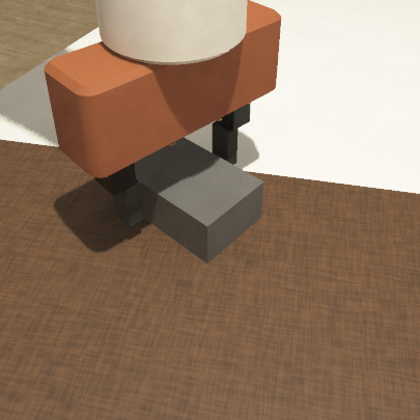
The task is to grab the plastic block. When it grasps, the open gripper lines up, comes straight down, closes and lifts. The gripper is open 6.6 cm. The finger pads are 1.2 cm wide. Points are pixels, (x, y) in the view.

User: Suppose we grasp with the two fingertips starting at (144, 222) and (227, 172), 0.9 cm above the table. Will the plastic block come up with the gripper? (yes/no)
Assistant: yes
